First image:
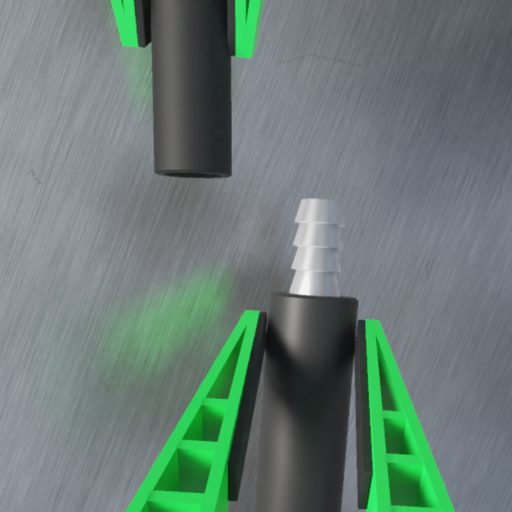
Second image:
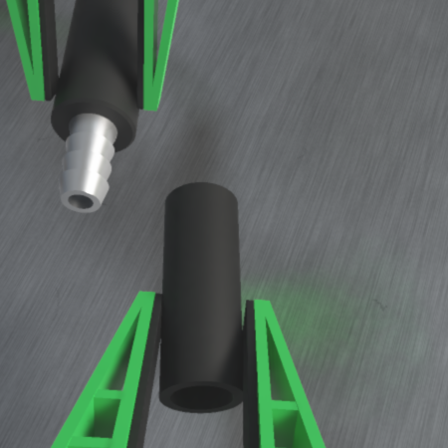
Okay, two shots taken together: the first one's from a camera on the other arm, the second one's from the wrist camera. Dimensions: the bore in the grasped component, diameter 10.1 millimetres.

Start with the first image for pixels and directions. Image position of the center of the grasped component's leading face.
[193, 175]
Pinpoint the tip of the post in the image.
[321, 201]
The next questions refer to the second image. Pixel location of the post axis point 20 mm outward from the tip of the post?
[64, 294]
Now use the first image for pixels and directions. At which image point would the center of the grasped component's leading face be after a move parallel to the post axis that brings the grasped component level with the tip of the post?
[192, 186]
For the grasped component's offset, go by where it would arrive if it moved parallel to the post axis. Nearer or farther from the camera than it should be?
nearer
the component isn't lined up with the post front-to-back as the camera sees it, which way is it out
forward, toward the camera
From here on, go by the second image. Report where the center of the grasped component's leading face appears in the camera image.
[201, 204]
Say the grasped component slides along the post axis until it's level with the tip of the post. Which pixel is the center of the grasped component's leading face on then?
[202, 195]
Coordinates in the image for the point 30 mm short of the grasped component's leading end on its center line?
[201, 349]
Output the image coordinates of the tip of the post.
[80, 201]
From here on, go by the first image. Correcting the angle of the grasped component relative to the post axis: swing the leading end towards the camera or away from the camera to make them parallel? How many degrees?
towards, 3°
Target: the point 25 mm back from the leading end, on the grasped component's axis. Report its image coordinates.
[191, 29]
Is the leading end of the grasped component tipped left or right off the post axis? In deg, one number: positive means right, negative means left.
+4
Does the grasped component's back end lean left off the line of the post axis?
yes
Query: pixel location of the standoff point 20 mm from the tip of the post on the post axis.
[329, 94]
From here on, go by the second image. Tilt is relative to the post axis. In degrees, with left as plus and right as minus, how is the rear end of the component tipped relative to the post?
-3°
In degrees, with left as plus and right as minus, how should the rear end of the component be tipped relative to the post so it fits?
+3°
